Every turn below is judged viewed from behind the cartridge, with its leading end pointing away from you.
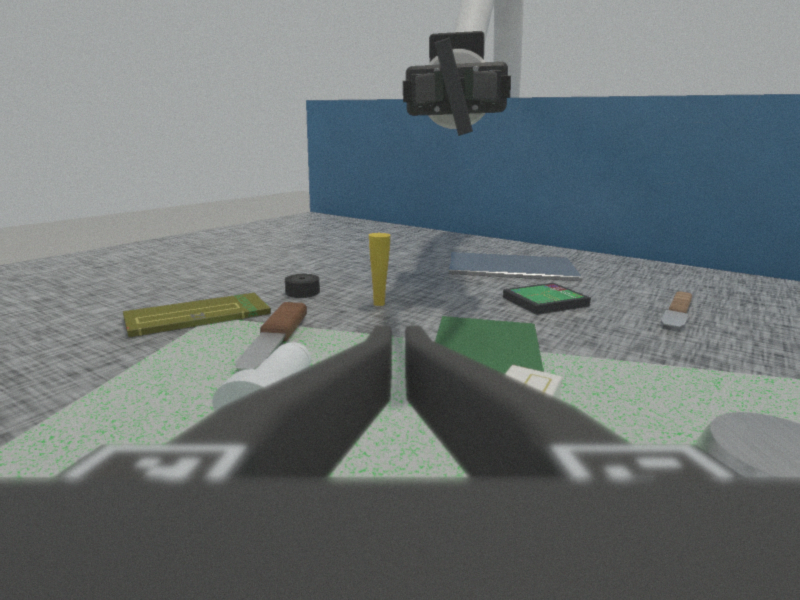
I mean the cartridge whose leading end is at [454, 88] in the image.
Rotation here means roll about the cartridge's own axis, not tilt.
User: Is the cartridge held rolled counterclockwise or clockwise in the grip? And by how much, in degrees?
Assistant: Clockwise, 15°
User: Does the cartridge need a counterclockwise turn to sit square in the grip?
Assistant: Yes
